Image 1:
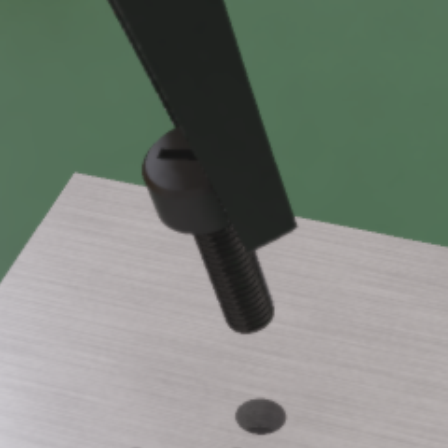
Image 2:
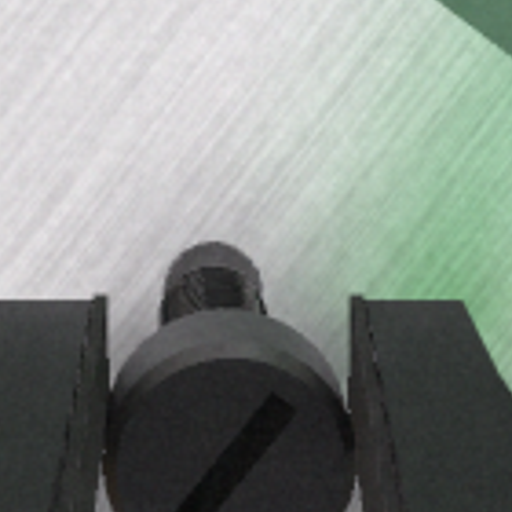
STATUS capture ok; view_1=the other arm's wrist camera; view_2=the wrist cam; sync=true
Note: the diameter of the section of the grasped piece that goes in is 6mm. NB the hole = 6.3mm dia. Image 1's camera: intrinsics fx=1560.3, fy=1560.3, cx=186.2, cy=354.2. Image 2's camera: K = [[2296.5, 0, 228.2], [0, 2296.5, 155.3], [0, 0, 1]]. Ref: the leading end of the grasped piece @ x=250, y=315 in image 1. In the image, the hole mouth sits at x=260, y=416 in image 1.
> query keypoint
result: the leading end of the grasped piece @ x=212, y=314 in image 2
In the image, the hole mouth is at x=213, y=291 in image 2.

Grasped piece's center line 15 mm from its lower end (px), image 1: x=219, y=227
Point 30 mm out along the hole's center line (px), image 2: x=208, y=276
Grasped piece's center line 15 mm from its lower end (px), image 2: x=222, y=394
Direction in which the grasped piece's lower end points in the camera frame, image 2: [-0.04, -0.20, 0.98]
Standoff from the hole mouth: 17.1 mm
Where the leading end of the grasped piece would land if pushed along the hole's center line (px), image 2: x=214, y=318
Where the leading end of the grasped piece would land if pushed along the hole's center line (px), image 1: x=248, y=420
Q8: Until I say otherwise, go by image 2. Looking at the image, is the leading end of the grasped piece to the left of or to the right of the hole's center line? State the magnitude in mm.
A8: 0.1 mm right
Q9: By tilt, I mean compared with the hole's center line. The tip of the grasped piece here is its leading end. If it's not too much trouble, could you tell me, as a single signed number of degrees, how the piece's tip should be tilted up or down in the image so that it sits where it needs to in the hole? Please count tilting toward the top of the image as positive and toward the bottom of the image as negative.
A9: -16.2°
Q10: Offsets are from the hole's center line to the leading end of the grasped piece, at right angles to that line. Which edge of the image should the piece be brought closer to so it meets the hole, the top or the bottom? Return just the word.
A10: top
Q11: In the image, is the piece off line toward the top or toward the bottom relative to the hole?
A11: Toward the bottom
